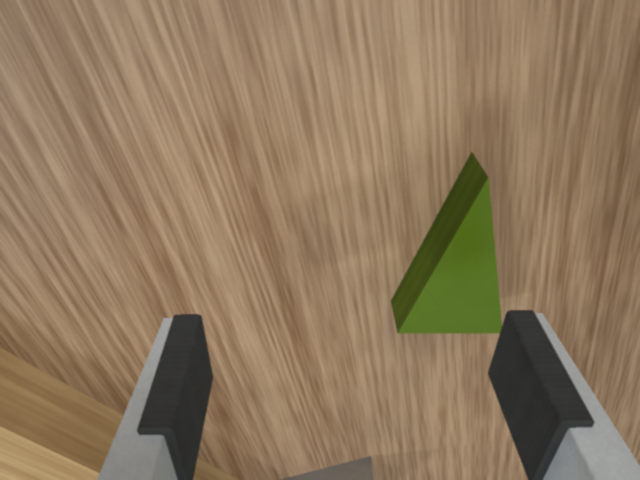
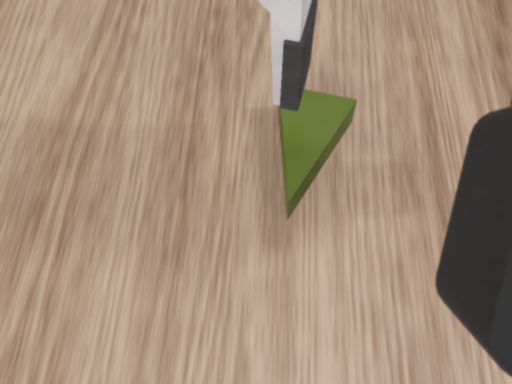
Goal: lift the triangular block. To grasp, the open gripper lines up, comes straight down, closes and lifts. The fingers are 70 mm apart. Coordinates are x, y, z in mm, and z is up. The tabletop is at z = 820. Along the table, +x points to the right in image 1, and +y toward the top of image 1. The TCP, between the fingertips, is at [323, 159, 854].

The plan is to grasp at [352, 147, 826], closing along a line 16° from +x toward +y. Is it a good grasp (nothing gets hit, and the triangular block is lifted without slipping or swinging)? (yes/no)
yes
